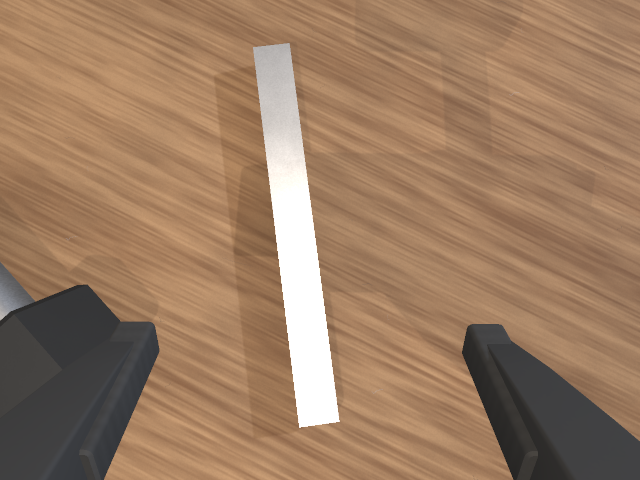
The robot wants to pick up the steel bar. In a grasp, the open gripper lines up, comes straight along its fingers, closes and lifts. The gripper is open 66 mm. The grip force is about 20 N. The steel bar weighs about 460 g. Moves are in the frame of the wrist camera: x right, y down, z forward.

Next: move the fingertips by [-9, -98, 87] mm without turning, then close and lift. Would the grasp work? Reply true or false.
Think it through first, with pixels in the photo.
Open fingertips: [212, 48] and [375, 51]
Their height above the table: 60 mm
Way in: clear.
Between the pads: nothing. They close 50 mm short of it.
Answer: false

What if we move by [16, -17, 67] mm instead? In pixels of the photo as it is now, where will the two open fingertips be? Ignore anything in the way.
[267, 251] and [450, 253]

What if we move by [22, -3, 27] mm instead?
[272, 305] and [512, 307]
